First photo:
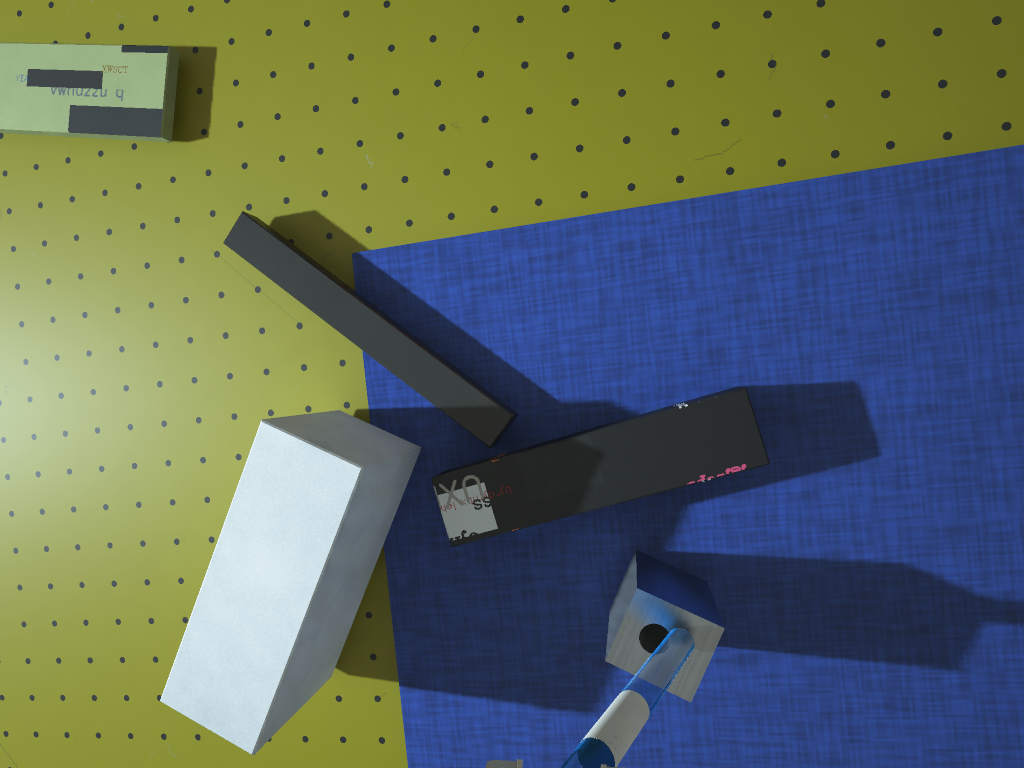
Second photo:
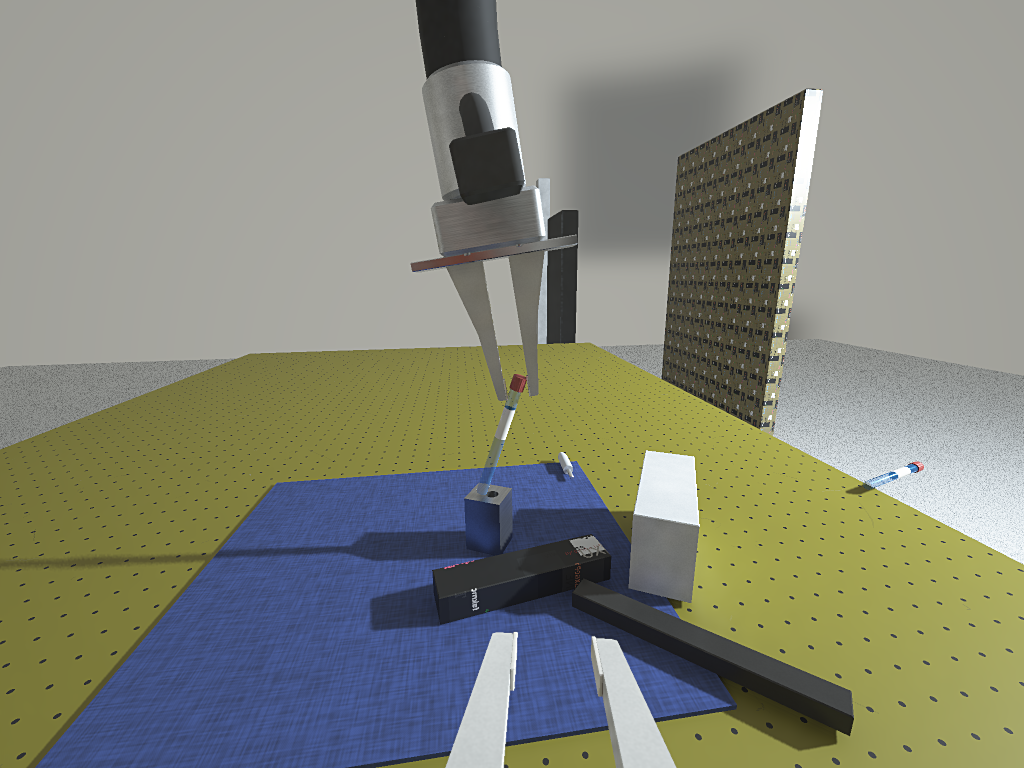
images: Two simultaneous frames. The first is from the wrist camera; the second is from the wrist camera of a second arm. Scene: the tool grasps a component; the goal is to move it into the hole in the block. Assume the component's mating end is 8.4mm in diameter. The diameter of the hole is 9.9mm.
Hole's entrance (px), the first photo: [654, 638]
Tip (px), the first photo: [681, 640]
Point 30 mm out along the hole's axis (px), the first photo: [659, 685]
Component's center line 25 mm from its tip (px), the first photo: [659, 671]
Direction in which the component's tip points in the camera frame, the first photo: [0.50, 0.00, 0.87]
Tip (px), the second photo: [481, 492]
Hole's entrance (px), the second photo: [492, 494]
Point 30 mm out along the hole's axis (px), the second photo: [491, 458]
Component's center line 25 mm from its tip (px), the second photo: [491, 464]
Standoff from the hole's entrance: 3 mm
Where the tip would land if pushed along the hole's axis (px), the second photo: [481, 495]
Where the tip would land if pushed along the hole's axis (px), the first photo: [681, 636]

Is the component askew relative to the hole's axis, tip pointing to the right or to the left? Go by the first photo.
Right

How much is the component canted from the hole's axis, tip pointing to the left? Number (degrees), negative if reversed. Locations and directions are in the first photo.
-18

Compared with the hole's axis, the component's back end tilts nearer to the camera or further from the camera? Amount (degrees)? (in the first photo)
5 degrees nearer

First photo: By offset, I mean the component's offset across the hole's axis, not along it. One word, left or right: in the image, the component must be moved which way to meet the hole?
left

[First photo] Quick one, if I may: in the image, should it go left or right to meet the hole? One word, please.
left

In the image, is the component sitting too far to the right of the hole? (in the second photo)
No
